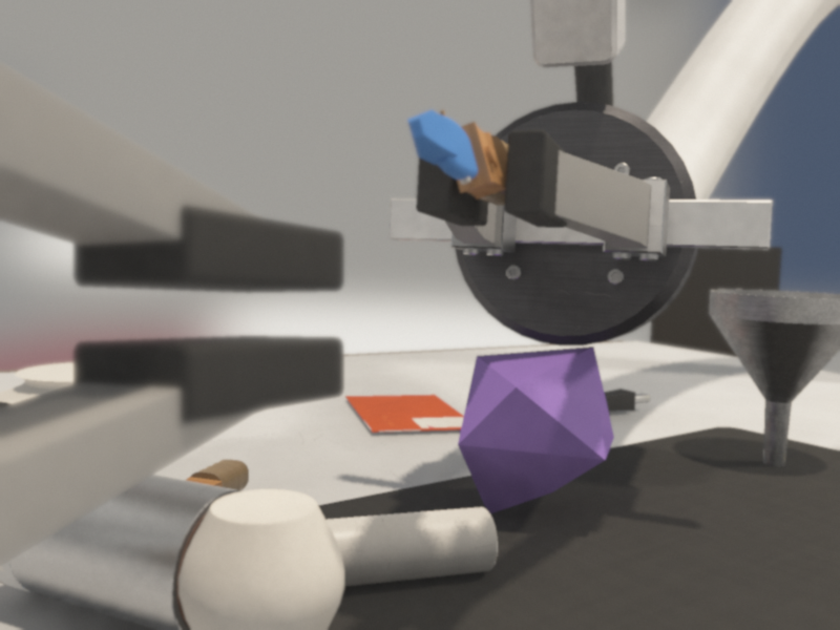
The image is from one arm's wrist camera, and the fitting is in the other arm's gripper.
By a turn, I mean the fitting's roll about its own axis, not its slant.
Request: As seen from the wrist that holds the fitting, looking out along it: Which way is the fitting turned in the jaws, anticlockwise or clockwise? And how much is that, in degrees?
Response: 19° clockwise
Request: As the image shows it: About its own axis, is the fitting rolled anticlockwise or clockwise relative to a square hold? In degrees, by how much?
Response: 19° anticlockwise
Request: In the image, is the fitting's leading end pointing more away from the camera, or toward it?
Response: toward
